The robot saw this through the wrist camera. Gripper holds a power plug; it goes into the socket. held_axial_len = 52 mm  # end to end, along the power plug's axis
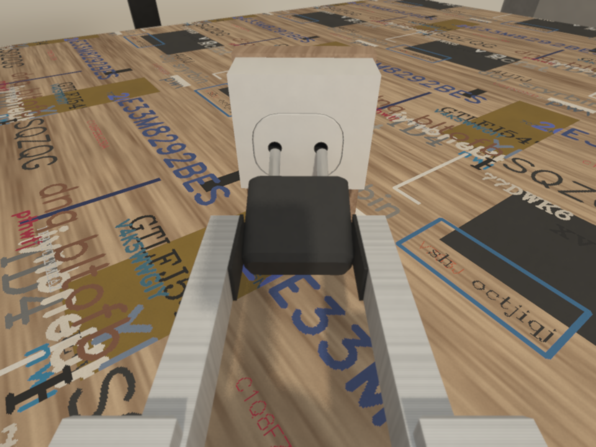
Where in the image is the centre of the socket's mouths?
(297, 148)
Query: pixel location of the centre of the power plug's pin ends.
(298, 151)
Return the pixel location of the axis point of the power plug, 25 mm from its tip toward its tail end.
(298, 202)
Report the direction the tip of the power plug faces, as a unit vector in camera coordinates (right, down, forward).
[0.01, -0.86, 0.50]
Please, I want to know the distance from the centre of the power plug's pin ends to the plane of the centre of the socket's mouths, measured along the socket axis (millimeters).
2.6
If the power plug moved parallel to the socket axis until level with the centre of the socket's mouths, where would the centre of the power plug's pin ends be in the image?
(298, 148)
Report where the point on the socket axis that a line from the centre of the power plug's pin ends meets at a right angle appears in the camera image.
(297, 151)
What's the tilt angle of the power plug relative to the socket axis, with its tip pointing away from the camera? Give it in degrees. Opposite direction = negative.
-19
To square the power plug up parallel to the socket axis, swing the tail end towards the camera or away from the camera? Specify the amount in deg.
19 degrees towards
